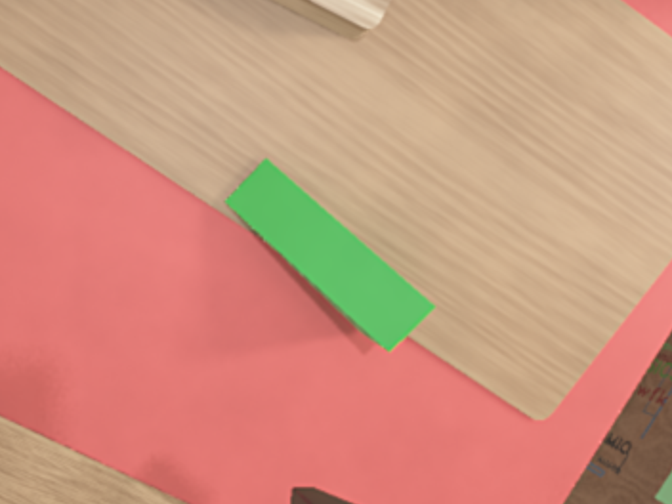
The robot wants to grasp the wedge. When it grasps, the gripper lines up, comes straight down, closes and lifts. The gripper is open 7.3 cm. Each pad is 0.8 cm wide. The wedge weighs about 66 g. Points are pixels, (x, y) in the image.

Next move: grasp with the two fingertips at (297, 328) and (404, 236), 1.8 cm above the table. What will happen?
It's held firmly, and lifts cleanly.
